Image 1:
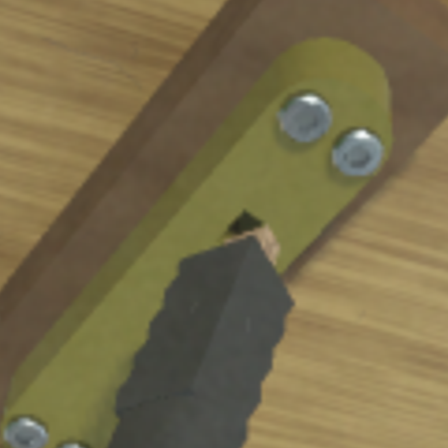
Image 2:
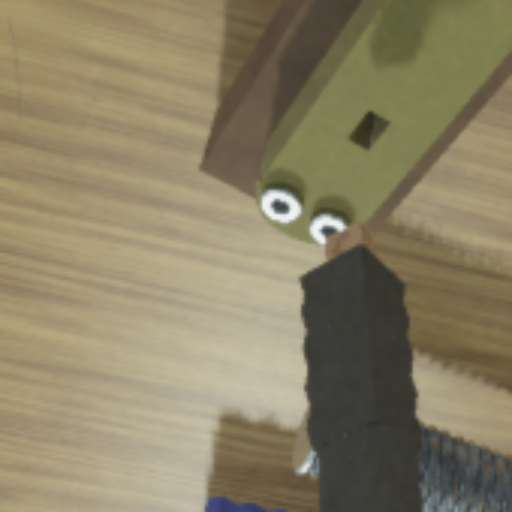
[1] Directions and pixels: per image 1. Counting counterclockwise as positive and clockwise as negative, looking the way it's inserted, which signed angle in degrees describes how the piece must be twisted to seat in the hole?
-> 25°

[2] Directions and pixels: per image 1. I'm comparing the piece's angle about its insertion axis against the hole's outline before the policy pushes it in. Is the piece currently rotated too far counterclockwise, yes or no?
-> No.

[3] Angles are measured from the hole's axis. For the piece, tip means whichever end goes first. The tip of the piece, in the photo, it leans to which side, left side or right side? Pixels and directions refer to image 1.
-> right

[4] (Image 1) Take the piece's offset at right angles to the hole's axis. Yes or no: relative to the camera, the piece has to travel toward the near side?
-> No

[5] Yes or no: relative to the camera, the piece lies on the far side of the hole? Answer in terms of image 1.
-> No

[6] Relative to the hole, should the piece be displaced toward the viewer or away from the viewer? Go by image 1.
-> Away from the viewer

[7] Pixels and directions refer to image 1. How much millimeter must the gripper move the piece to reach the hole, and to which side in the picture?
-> 1.4 mm to the left

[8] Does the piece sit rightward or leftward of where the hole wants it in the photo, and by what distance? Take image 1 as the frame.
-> Rightward, 1.4 mm

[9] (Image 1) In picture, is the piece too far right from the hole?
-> Yes
